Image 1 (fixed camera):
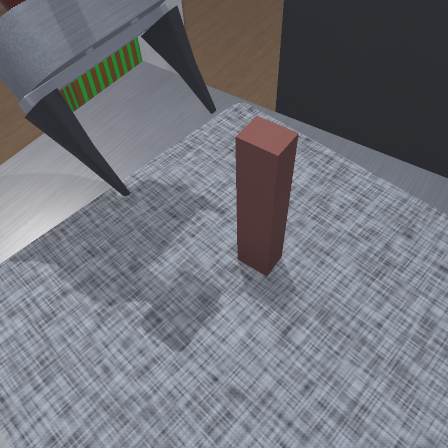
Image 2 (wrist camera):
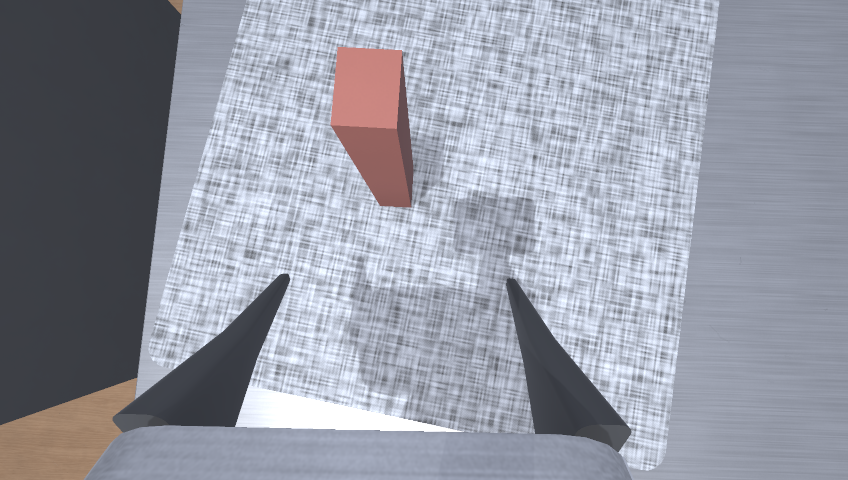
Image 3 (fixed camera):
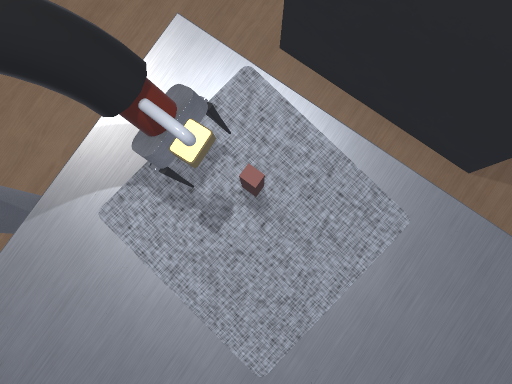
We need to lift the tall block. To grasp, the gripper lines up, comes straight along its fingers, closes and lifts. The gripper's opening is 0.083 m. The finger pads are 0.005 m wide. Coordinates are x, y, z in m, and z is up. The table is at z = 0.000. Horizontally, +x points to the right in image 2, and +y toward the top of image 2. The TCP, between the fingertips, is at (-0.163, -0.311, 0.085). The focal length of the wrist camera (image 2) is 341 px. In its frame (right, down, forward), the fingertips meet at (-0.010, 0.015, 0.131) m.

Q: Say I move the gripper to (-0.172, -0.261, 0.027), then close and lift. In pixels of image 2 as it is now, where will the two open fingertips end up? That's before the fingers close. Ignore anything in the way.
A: (318, 189) and (464, 192)

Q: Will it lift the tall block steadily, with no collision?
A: Yes
